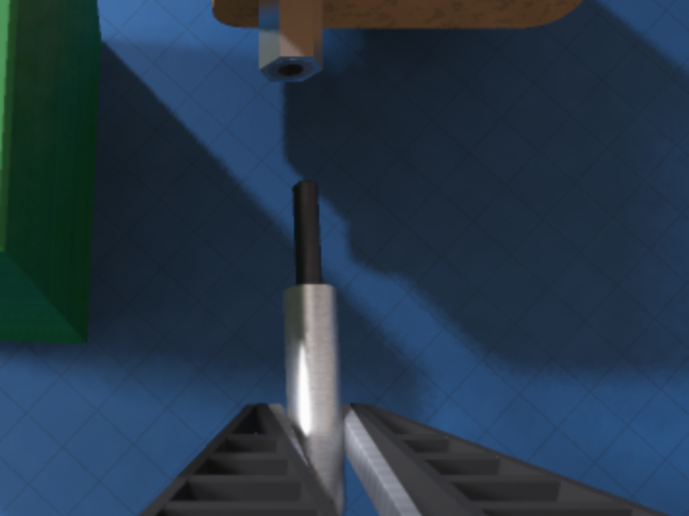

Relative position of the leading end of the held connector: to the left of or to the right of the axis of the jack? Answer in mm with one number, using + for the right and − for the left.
2.0

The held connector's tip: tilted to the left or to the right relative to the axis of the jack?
Left

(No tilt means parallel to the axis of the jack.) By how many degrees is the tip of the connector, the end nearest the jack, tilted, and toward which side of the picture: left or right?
2° to the left

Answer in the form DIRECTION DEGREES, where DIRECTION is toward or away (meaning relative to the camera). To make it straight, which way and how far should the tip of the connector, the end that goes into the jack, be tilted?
toward 8

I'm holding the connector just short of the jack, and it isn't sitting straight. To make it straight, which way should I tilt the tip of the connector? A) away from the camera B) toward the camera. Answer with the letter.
B
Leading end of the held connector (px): (304, 183)
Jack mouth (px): (290, 69)
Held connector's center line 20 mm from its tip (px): (310, 304)
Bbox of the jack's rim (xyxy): [277, 63, 304, 75]
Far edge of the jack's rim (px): (290, 75)
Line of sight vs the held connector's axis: 65°
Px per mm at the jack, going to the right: 6.3
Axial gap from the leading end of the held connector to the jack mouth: 18.9 mm
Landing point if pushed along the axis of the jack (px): (303, 68)
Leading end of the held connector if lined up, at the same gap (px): (291, 185)
